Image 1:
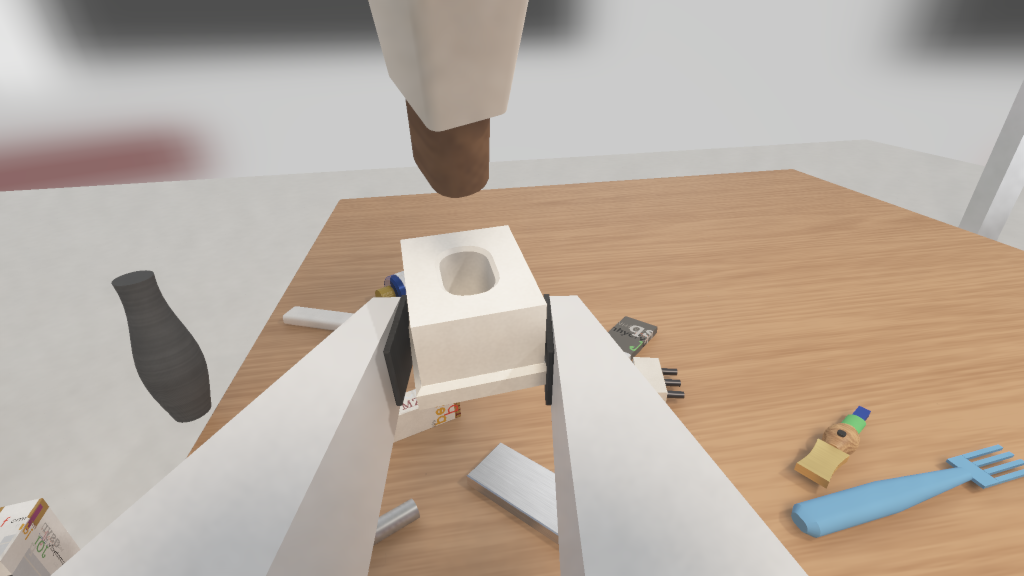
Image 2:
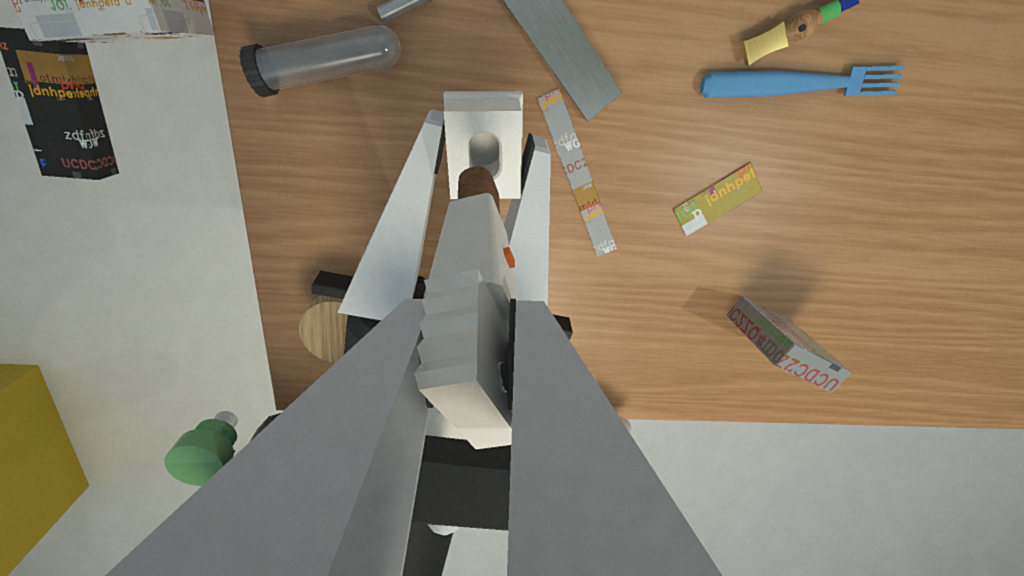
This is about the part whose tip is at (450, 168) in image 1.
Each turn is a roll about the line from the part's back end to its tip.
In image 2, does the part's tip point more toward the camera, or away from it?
away
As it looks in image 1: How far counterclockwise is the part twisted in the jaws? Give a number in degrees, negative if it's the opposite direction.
15
